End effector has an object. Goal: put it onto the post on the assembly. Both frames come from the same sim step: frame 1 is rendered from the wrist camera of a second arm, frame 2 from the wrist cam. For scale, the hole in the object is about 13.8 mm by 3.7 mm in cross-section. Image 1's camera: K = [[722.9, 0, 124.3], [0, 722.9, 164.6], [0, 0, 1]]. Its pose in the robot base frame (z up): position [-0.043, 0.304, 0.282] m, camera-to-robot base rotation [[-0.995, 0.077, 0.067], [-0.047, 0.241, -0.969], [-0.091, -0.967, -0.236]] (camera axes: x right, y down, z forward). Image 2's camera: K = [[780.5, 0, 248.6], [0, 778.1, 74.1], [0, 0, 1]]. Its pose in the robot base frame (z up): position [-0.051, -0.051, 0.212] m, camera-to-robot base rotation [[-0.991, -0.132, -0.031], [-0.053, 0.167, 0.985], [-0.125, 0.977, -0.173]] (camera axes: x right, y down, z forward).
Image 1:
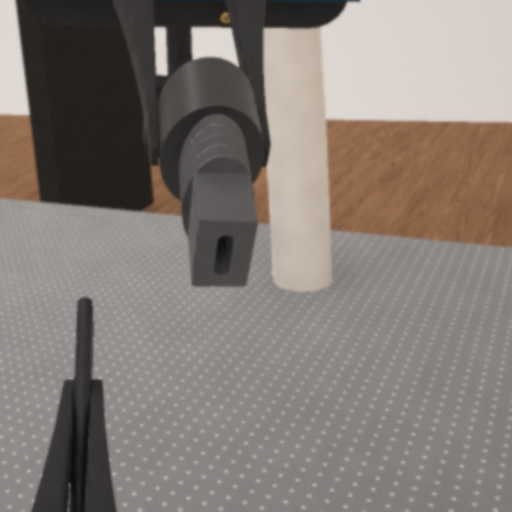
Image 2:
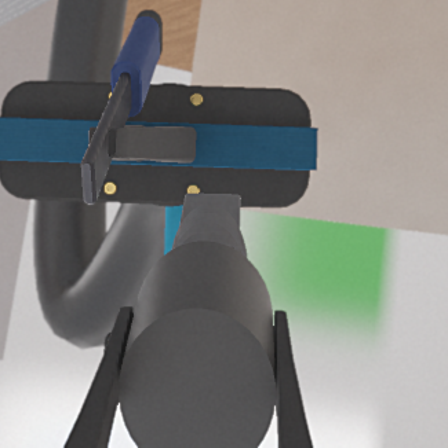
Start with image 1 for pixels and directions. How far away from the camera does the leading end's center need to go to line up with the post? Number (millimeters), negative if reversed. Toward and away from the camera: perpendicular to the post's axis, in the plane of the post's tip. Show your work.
Image 1: leading end at x=223, y=255, post at x=85, y=310
Image 2: leading end at x=212, y=236, post at x=88, y=183
Let g be the gap along the axis, d the offset away from image 1's camera, and s the offset to the right in image 1
s ≈ 32.6 mm
In image 1 it looks 13.3 mm out along the axis: 0.85 g - 0.52 d + 0.06 s = 13.3
In image 2 it looks 1.4 mm out along the axis: 0.55 g - 0.79 d - 0.26 s = 1.4
Solving: g = 9.9 mm, d = -5.6 mm
=> 5.6
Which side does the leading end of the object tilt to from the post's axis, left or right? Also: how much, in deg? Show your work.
Leading end at x=223, y=255
50 mm back along its center line: x=206, y=122
If it were straight, that would be at x=205, y=110
The difference has a component of 2.2 px right
At about 3.54 px/mm, that's 2.2 / 3.54 = 0.6 mm
Its back end leans asin(0.6 / 50) = 1° that way, so its leading end points left
=> left, 1°
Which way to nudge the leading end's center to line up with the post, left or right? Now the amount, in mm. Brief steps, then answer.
Leading end at x=223, y=255, post at x=85, y=310
Gap along the axis ≈ 9.9 mm
Pushed straight on, it lands at x=228, y=291
Its miss has a component of 143.1 px right
Scale that way ≈ 4.39 px/mm
Offset = 143.1 / 4.39 = 32.6 mm
=> left, 32.6 mm
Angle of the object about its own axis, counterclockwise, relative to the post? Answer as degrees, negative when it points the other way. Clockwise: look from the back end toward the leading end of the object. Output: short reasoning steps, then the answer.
Across its leading end, its midline runs from x=194, y=255 to x=252, y=255
Matched to the post, that would run from x=194, y=255 to x=252, y=255
So it's rolled about 0°
=> 0
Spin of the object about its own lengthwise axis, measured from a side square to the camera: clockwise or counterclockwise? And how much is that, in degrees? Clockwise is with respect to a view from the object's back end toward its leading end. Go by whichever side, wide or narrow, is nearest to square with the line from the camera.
counterclockwise, 10°
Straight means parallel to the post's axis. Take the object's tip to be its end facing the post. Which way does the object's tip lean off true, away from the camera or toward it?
Toward
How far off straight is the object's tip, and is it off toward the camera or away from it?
5°, toward the camera
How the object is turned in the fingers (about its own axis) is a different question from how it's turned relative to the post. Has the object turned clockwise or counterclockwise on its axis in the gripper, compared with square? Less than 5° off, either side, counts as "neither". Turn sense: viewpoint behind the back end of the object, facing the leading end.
neither
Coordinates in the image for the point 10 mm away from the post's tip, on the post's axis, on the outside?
x=86, y=274
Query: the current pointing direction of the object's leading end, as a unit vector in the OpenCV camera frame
[-0.01, 0.67, -0.75]
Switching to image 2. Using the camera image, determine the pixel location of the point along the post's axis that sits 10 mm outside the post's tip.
x=79, y=205
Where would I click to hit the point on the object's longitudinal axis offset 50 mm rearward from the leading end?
x=199, y=374
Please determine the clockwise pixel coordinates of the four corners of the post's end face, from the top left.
x=83, y=163, x=90, y=163, x=92, y=203, x=85, y=203
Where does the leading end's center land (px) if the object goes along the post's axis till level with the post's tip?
x=214, y=213
